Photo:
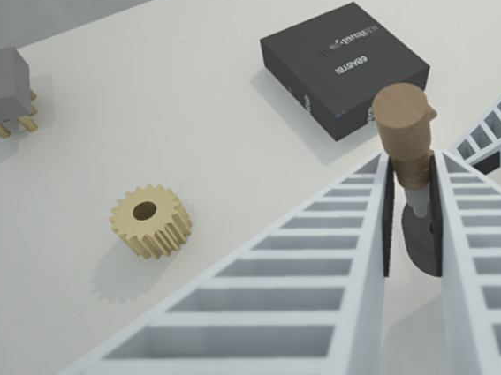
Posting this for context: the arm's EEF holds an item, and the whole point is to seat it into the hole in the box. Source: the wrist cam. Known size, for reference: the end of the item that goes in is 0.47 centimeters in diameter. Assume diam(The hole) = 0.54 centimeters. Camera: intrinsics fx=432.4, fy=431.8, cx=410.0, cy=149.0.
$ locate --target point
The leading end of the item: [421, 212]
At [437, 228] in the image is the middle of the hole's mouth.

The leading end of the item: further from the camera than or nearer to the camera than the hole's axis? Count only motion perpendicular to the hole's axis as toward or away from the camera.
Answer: further
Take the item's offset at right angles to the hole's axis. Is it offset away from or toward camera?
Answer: Away
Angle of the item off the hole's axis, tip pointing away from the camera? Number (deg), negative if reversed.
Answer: 0
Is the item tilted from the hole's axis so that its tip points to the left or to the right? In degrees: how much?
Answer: right, 2 degrees
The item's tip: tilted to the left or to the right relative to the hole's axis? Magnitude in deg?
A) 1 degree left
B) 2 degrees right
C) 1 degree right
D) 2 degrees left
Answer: B
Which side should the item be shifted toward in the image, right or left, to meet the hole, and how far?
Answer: Right, 5.3 mm
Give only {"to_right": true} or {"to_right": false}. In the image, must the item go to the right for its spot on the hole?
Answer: {"to_right": true}
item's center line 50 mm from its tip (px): [405, 131]
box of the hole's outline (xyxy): [429, 221, 444, 235]
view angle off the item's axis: 24 degrees
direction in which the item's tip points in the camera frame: [0.10, 0.52, 0.85]
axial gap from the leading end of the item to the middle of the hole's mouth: 6.6 mm
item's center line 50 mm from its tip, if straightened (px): [413, 131]
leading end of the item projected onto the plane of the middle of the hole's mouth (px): [421, 219]
